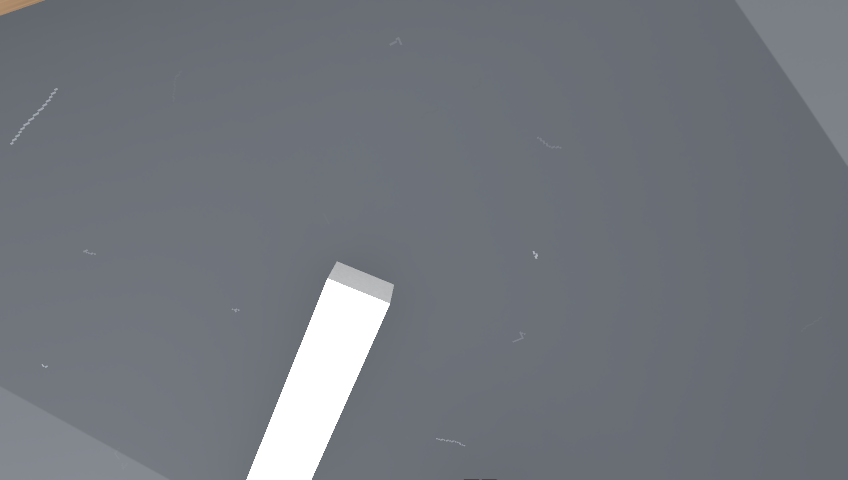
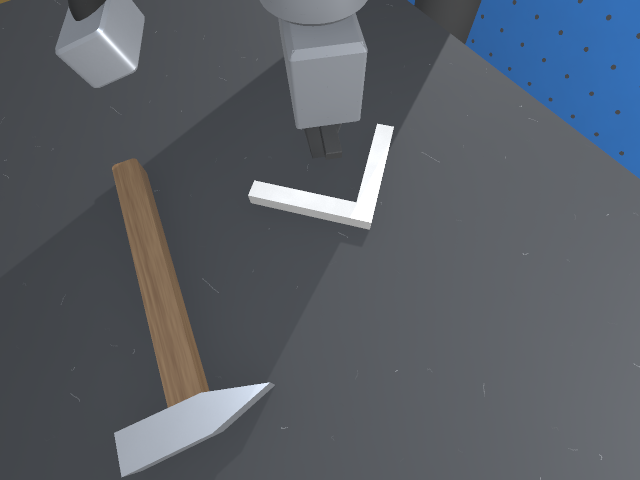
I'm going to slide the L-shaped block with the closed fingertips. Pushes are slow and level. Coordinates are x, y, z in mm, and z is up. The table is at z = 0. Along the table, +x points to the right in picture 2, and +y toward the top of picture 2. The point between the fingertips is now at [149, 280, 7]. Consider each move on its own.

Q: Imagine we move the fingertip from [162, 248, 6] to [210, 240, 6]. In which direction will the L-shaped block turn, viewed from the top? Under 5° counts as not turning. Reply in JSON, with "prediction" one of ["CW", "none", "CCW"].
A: {"prediction": "none"}

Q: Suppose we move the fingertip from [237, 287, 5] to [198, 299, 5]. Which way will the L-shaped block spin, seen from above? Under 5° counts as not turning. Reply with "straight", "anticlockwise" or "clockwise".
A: anticlockwise

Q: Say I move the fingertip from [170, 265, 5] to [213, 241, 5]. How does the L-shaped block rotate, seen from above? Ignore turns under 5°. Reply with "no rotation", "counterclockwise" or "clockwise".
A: clockwise

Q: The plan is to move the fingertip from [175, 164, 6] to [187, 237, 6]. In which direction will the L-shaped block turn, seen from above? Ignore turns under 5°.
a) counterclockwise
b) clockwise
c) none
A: a

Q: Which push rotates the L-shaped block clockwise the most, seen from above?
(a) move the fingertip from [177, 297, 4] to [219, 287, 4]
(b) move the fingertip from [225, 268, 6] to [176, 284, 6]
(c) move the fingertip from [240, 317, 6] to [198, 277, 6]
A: (a)

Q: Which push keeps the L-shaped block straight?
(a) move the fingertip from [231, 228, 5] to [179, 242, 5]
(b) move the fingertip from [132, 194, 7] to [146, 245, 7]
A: (a)

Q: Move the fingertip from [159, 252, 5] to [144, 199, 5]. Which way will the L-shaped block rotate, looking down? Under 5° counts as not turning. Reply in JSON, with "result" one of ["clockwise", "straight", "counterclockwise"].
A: {"result": "counterclockwise"}

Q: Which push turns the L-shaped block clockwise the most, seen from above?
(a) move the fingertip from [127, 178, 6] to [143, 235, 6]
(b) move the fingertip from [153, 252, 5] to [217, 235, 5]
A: (a)
